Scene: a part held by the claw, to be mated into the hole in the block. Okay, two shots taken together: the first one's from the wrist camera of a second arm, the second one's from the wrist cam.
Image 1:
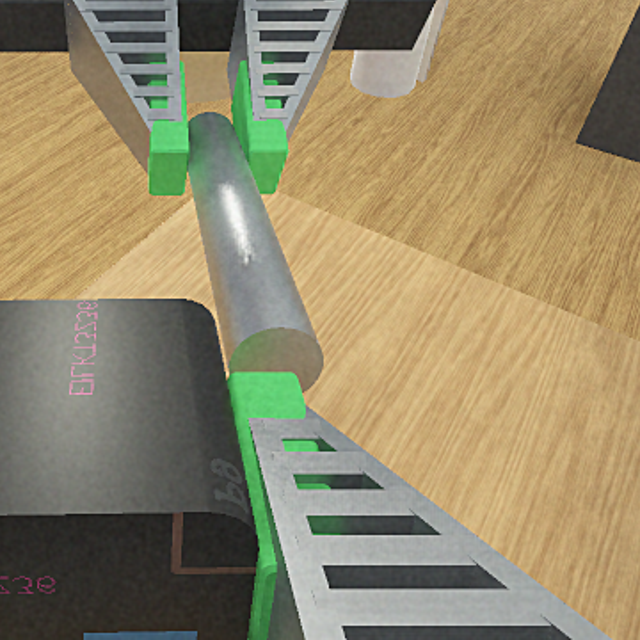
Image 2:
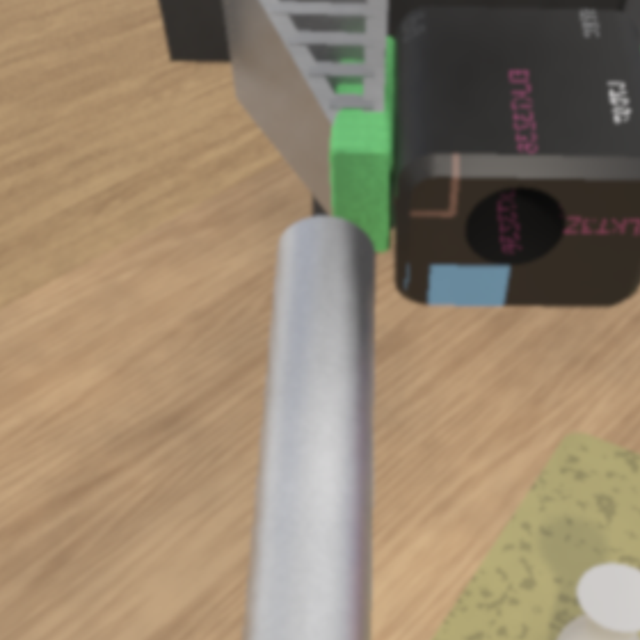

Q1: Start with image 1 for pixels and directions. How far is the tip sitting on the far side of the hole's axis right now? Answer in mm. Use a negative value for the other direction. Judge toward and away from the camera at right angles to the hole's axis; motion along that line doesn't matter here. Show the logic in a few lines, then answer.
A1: Image 1: tip at [276, 365], hole at [94, 352]
Image 2: tip at [326, 254], hole at [515, 227]
Let g be the gap along the axis, d the offset away from image 1's camera, and s the offset to the right in image 1
s ≈ 26.4 mm
In image 1 it looks -0.8 mm out along the axis: 0.62 g - 0.76 d + 0.16 s = -0.8
In image 2 it looks -0.1 mm out along the axis: 0.67 g + 0.7 d - 0.25 s = -0.1
Solving: g = 1.5 mm, d = 7.8 mm
=> 7.8
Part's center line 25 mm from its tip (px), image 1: [249, 276]
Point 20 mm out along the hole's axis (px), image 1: [98, 278]
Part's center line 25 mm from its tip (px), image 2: [319, 389]
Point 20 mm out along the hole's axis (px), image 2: [526, 332]
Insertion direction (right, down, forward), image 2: [-0.01, -0.85, 0.52]
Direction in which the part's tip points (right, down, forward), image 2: [-0.01, -0.85, 0.52]
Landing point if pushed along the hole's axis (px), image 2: [327, 247]
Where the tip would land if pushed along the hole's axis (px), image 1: [278, 372]

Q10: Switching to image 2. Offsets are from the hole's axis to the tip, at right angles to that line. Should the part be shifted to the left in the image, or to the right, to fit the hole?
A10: It should be shifted to the right.
